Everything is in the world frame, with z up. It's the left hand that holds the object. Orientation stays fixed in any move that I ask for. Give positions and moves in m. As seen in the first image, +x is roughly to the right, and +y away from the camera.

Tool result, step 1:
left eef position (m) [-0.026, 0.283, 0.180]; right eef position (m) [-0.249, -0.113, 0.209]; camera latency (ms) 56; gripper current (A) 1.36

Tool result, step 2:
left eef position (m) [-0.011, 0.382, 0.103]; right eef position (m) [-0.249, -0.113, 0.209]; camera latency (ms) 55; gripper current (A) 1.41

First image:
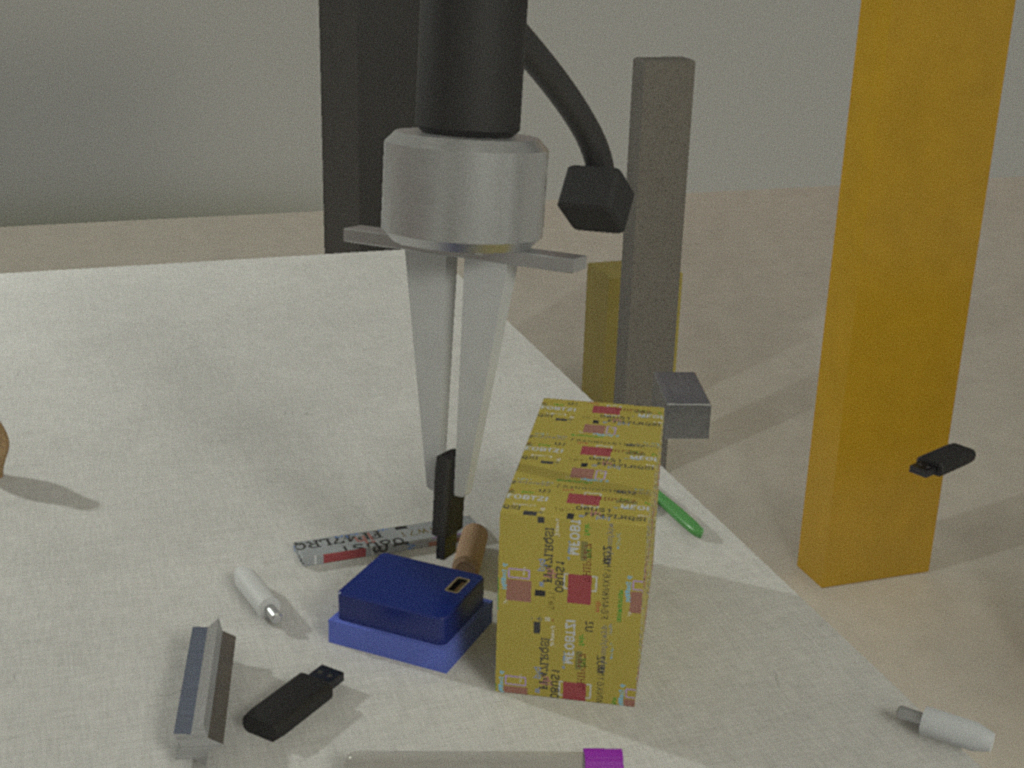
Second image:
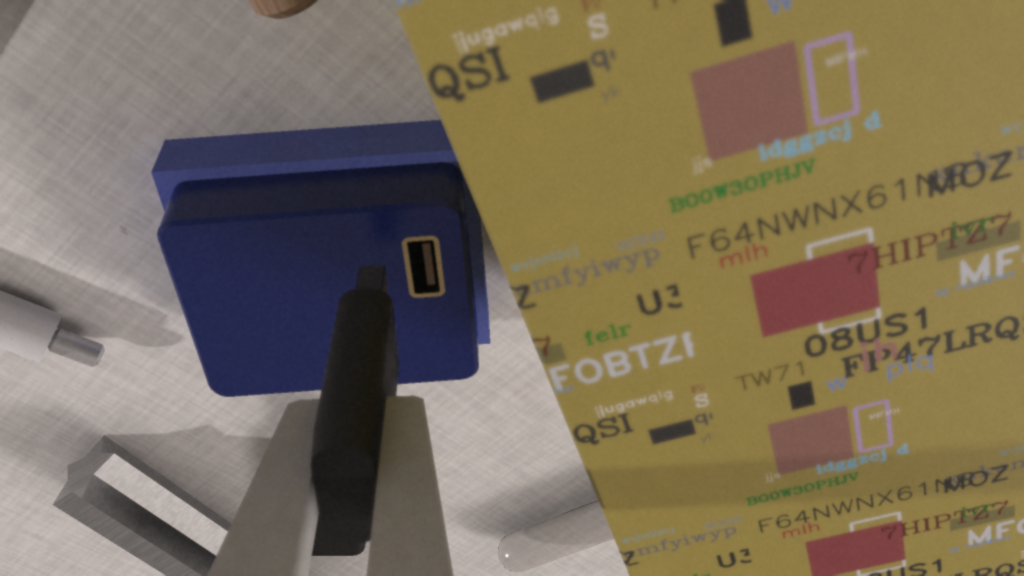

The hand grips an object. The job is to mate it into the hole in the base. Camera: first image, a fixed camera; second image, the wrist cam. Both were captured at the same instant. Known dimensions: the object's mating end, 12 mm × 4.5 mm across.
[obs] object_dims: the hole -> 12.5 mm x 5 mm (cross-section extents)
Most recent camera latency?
55 ms
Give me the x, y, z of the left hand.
[-0.011, 0.382, 0.103]
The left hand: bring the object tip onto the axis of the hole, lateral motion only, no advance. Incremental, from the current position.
[0.006, -0.006, 0.000]
